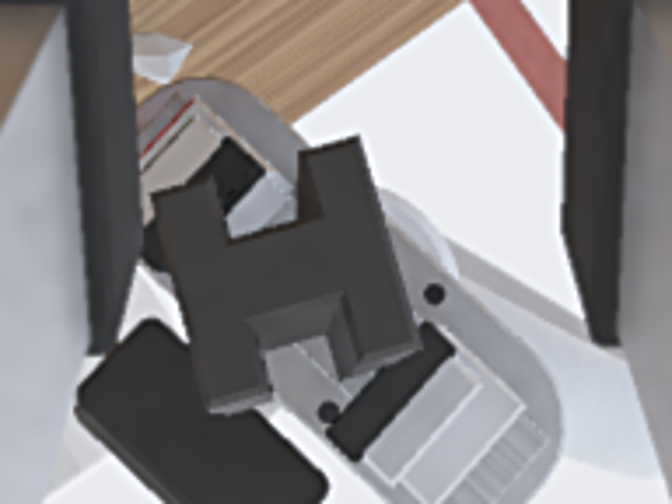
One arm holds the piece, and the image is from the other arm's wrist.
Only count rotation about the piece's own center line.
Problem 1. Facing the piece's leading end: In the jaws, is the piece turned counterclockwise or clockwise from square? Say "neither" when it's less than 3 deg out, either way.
clockwise
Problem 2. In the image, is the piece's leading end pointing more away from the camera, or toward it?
toward
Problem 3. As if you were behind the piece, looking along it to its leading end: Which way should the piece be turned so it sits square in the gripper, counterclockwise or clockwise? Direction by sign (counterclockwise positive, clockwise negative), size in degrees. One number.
-31
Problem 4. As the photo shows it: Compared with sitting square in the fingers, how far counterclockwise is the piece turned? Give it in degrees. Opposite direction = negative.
-31
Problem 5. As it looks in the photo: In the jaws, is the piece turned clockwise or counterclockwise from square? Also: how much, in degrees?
31 deg clockwise
